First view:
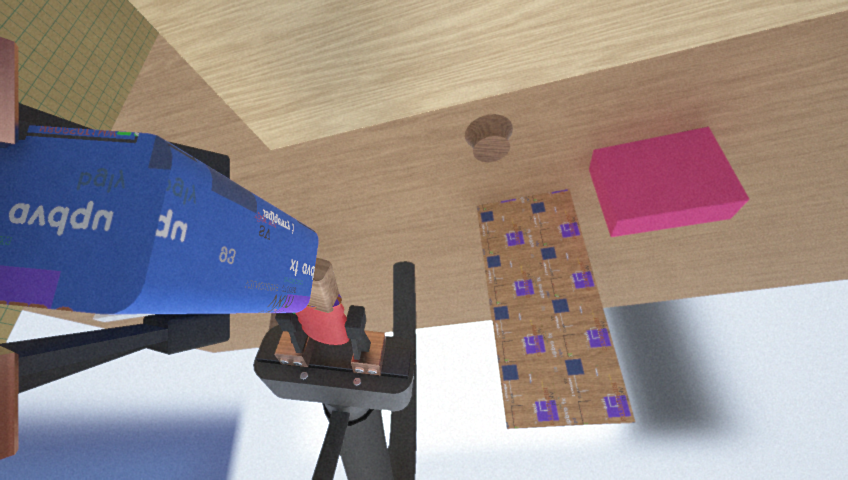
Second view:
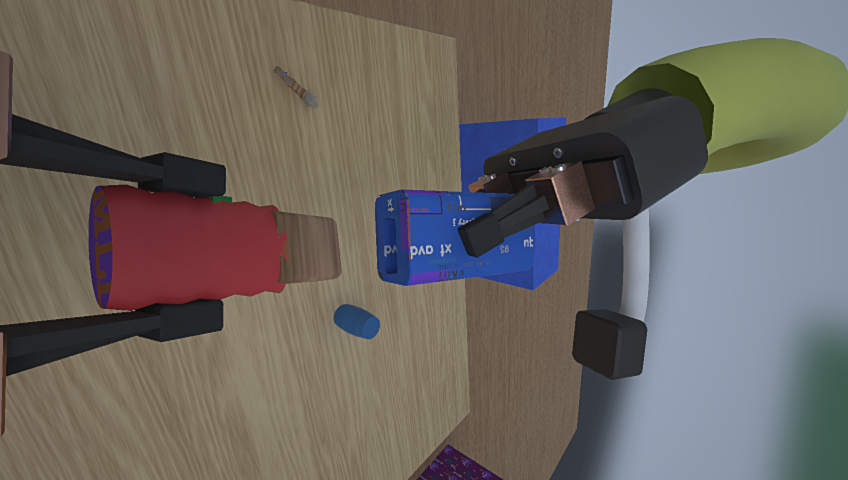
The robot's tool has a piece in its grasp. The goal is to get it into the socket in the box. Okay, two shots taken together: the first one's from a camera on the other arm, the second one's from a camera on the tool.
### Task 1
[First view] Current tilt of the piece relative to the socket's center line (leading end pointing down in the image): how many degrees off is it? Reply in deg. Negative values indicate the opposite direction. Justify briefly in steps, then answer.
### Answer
Leading end at (302, 265)
50 mm back along its center line: (322, 319)
If it were straight, that would be at (338, 276)
The difference has a component of 45.0 px down in the image
At about 1.85 px/mm, that's 45.0 / 1.85 = 24.3 mm
Its tail end leans asin(24.3 / 50) = 29° that way, so its leading end points up in the image
Answer: -29

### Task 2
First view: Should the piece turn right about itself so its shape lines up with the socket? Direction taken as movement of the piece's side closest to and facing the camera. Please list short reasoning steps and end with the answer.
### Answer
Across its leading end, its midline runs from (278, 259) to (326, 271)
Matched to the socket, that would run from (276, 262) to (328, 268)
So it's rolled about 9° left
Answer: Yes

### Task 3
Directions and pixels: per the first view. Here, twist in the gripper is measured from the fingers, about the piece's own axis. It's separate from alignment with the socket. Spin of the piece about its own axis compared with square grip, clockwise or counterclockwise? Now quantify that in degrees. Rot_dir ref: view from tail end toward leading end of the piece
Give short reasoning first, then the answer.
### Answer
Across its leading end, its midline runs from (278, 259) to (326, 271)
Square in the fingers, that would run from (276, 262) to (328, 268)
So it's rolled about 9° counterclockwise
Answer: Counterclockwise, 9 degrees

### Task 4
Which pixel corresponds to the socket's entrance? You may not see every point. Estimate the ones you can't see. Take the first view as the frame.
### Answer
(273, 263)

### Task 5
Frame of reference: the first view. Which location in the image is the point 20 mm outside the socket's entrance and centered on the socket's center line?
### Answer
(296, 269)

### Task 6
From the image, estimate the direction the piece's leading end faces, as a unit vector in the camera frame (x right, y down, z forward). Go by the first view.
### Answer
[0.07, -0.62, -0.78]

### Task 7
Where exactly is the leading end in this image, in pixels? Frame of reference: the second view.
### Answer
(328, 249)

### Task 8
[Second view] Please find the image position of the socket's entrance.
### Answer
(389, 246)

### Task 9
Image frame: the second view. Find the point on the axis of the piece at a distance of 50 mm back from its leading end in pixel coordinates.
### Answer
(188, 247)

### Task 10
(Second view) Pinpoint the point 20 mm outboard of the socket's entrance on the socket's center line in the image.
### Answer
(343, 248)

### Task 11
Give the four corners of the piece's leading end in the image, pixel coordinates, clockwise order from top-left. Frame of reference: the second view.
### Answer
(314, 223), (336, 218), (342, 276), (320, 279)

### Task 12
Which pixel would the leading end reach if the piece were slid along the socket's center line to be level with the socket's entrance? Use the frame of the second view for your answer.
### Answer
(387, 246)

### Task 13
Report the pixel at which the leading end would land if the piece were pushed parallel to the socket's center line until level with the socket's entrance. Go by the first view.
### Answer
(274, 256)

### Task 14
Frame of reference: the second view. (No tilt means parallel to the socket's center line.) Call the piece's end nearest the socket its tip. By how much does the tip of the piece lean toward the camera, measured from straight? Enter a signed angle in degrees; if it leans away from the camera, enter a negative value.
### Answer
-29°

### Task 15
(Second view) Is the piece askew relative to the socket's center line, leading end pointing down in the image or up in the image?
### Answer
Down

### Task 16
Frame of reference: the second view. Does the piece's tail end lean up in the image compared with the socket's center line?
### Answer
Yes

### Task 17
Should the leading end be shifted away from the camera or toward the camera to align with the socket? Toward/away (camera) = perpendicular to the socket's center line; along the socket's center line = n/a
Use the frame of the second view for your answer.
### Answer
Toward

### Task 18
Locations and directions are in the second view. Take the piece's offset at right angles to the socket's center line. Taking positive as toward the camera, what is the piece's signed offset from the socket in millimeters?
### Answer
-2.5 mm
